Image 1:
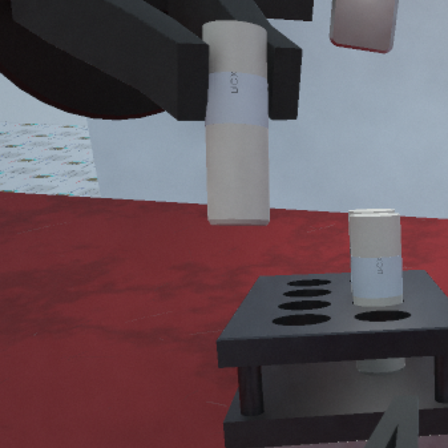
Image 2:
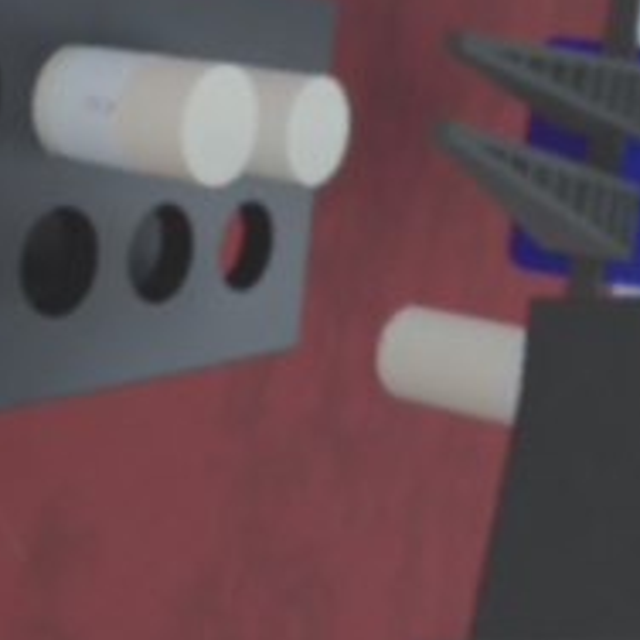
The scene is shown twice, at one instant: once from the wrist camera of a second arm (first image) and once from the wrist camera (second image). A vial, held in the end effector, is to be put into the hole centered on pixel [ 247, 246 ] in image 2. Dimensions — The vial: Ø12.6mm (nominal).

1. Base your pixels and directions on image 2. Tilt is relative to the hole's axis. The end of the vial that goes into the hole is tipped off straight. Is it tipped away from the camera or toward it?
away
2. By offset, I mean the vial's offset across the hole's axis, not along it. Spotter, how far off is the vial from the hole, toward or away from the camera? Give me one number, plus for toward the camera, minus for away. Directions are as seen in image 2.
-10.2 mm
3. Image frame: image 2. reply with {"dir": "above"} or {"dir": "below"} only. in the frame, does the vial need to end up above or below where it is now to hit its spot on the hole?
{"dir": "above"}
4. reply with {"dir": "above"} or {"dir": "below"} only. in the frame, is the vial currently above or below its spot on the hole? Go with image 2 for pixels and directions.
{"dir": "below"}
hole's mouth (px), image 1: (301, 319)
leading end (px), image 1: (239, 225)
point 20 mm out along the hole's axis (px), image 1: (296, 232)
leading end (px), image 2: (401, 350)
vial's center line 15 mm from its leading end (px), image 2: (492, 370)
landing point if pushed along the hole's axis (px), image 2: (271, 318)
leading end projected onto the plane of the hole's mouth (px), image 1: (247, 329)
